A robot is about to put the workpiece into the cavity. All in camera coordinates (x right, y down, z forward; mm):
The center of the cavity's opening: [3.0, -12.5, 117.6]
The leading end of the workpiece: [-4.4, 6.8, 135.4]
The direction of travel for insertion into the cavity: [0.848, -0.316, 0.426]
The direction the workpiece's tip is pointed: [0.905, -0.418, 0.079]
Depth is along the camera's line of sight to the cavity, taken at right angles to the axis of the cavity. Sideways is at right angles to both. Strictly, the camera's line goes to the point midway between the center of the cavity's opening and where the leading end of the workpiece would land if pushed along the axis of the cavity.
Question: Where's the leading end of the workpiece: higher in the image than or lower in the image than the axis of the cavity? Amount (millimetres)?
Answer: 16.0 mm lower
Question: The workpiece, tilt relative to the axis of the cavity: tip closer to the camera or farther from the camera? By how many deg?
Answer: 21 deg closer
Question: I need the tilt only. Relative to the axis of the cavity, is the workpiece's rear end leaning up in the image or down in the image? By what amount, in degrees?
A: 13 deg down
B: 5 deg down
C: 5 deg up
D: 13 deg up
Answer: B
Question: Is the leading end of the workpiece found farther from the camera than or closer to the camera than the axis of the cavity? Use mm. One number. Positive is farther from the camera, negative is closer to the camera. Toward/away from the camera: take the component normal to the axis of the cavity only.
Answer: 21.6
